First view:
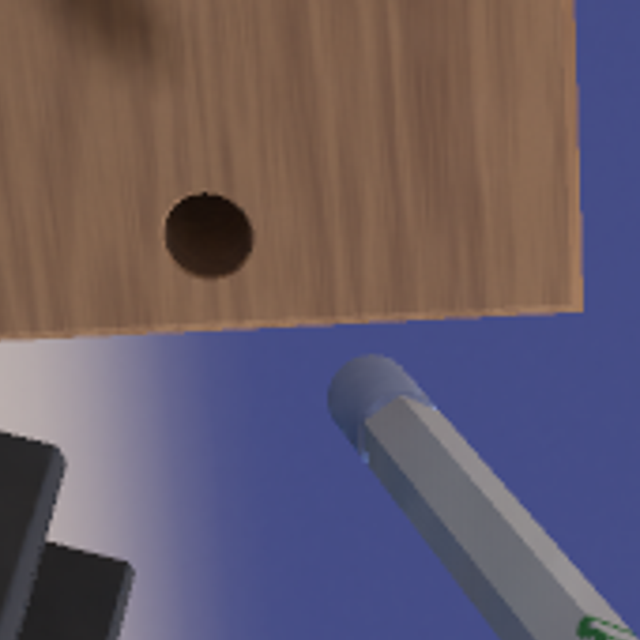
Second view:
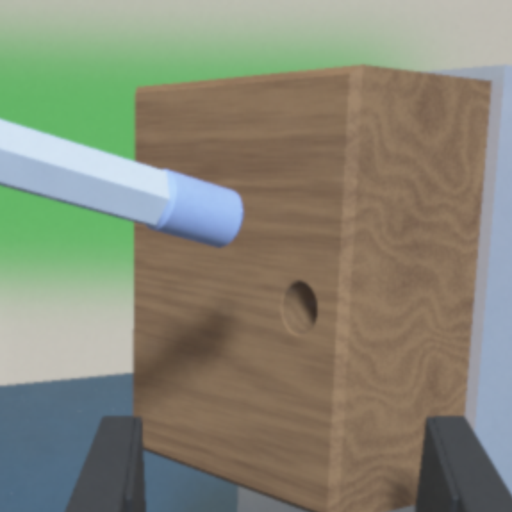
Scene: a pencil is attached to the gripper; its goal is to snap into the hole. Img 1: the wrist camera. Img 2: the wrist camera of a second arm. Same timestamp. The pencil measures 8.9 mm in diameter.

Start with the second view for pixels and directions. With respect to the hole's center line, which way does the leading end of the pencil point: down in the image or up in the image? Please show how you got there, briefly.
Leading end at [229, 220]
30 mm back along its center line: [56, 170]
If it were straight, that would be at [56, 220]
The difference has a component of 51.0 px up in the image
At about 7.5 px/mm, that's 51.0 / 7.5 = 6.8 mm
Its back end leans asin(6.8 / 30) = 13° that way, so its leading end points down in the image
So: Down
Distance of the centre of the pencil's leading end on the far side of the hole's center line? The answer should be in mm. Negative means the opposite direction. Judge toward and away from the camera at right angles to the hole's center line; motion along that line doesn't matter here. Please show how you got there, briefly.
The second view: leading end at [229, 220], hole at [298, 308]
The first view: leading end at [367, 393], hole at [207, 236]
Let g be the gap along the axis, d the offset away from the second view's camera, and s the offset downward in the second view
s ≈ -14.7 mm
In the second view it looks 9.9 mm out along the axis: 0.74 g + 0.67 d + 0.04 s = 9.9
In the first view it looks 14.0 mm out along the axis: 0.31 g - 0.92 d + 0.25 s = 14.0
Solving: g = 24.2 mm, d = -11.1 mm
So: -11.1
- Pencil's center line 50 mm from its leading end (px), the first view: [511, 570]
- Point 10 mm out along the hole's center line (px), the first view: [205, 266]
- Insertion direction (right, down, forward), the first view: [-0.15, -0.52, 0.84]
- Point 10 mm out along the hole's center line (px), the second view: [255, 311]
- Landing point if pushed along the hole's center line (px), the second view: [341, 220]
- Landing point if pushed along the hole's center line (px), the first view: [360, 313]
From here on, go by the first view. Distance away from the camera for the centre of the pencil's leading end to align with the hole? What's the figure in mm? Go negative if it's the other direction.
-8.3
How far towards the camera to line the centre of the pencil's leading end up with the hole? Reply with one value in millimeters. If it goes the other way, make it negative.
8.3
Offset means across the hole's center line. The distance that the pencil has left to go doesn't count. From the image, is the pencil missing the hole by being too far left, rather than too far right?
No
